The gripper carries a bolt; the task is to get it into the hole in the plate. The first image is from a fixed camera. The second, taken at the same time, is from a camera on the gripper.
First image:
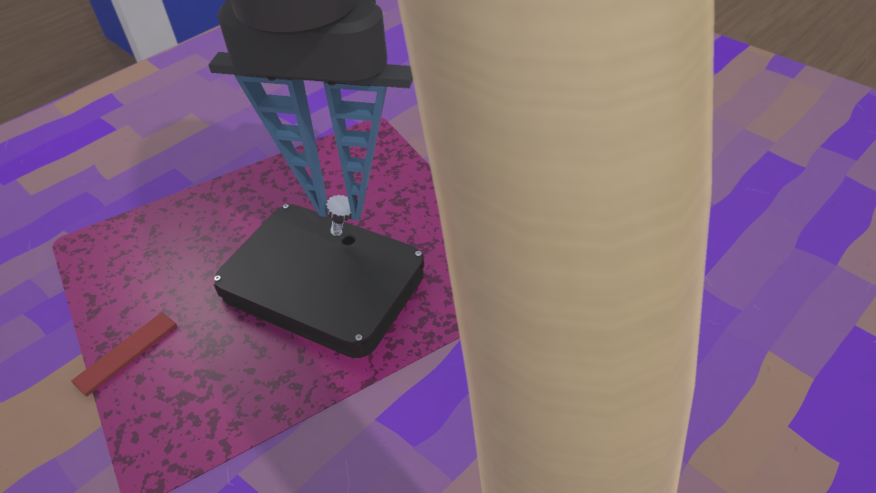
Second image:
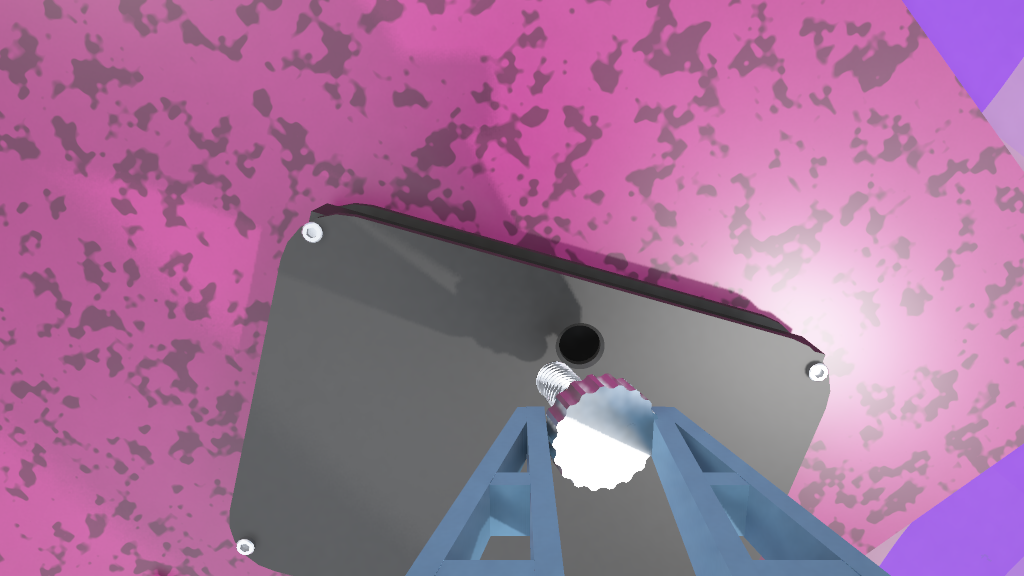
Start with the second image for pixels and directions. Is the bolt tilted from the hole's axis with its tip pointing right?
No

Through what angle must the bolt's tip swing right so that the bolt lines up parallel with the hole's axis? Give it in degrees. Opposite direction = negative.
+15

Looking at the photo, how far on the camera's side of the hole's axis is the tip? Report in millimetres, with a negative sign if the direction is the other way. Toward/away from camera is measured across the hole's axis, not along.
-1.8

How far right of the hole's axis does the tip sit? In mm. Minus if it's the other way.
-6.9

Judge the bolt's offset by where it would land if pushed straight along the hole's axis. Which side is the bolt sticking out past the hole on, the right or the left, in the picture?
left

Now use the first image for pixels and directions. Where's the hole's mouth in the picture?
[348, 239]

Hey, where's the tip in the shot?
[336, 231]

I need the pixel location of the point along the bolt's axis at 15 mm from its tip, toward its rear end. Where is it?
[338, 217]

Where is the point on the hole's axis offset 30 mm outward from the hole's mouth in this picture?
[342, 209]

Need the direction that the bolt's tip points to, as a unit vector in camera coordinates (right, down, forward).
[-0.23, 0.63, 0.74]

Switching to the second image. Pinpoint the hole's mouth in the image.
[580, 346]

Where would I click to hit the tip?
[553, 378]

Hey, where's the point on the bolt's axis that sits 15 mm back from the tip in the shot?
[580, 408]

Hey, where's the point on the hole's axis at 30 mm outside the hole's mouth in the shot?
[596, 404]

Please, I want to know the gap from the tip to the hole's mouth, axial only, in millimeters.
10.3 mm

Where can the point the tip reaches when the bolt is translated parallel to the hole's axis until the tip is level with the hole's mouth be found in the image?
[550, 360]

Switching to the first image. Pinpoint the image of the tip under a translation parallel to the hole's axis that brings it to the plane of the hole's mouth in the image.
[338, 242]
